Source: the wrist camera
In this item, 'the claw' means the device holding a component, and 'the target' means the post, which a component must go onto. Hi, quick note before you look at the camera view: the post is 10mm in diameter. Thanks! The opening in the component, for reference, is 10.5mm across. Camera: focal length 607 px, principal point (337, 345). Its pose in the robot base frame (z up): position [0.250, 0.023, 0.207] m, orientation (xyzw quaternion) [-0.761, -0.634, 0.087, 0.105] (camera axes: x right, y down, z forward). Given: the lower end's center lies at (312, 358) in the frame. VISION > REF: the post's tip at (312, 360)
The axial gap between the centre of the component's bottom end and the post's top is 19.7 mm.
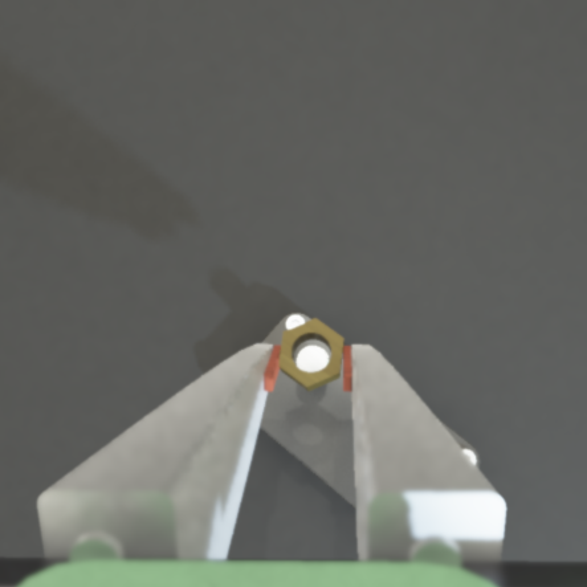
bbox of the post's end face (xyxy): [296, 345, 327, 375]
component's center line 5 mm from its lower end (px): (311, 354)
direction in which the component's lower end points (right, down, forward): [0.01, 0.22, 0.98]
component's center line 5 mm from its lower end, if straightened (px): (312, 353)

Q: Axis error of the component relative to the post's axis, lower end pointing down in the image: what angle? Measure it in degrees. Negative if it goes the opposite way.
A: -3

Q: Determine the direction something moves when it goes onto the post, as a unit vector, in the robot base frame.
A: [0.00, 0.00, -1.00]

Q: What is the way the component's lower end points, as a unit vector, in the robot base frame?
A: [-0.05, 0.02, -1.00]

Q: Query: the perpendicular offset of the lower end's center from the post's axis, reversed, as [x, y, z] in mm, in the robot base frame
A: [-4.6, -0.2, 0.0]

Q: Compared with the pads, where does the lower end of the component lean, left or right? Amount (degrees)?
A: 0°

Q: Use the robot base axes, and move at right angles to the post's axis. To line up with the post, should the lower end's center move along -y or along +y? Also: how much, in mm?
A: 0.2 mm -y

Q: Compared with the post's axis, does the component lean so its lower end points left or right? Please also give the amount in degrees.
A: 0°

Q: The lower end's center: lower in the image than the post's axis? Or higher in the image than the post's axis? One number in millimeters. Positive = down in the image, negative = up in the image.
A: 4.4
